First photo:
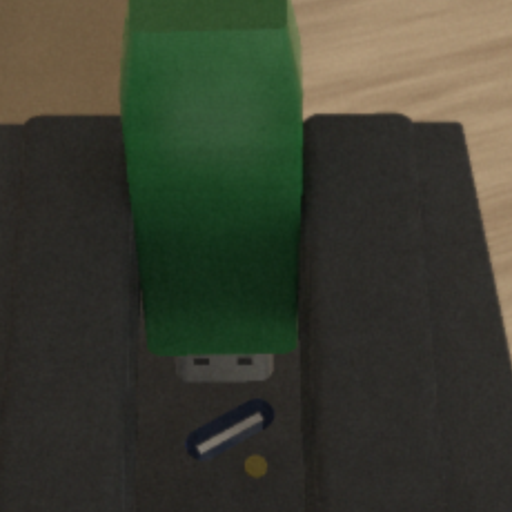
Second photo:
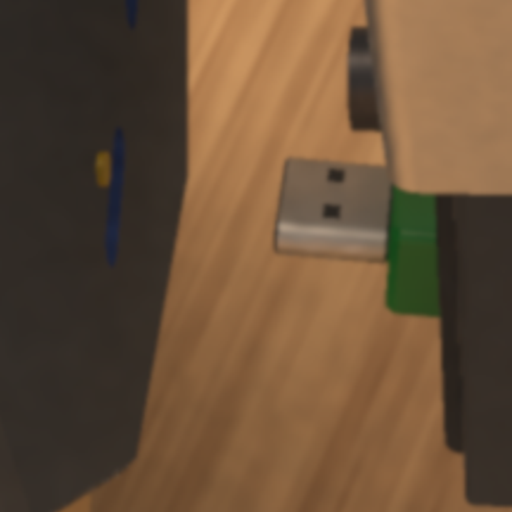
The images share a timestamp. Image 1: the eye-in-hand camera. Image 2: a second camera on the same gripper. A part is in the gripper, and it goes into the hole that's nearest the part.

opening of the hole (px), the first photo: [230, 429]
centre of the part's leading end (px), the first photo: [224, 370]
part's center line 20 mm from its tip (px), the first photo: [217, 224]
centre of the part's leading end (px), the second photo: [279, 204]
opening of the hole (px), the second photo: [115, 196]
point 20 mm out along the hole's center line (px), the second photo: [439, 204]
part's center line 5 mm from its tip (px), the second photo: [360, 211]
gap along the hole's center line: 10 mm
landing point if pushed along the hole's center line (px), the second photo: [118, 201]
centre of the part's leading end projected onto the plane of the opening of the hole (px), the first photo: [224, 421]
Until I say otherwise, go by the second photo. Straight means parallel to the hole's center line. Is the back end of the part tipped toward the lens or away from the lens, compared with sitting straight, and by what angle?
Away from the lens, 5°
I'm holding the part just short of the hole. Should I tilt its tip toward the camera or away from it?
Away from the camera.
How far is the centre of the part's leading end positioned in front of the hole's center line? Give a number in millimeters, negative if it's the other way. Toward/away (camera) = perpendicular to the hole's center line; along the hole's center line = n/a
-1
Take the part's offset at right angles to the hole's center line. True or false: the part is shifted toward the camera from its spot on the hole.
False
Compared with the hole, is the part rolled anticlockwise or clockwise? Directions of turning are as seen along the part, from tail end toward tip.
clockwise
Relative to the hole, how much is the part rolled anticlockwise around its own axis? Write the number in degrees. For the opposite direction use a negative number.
-31
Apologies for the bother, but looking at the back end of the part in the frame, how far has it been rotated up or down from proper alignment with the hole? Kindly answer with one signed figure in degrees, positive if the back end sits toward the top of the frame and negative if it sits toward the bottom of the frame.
-4°
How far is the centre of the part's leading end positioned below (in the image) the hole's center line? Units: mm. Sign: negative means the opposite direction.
0
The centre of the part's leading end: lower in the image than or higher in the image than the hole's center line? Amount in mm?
0 mm
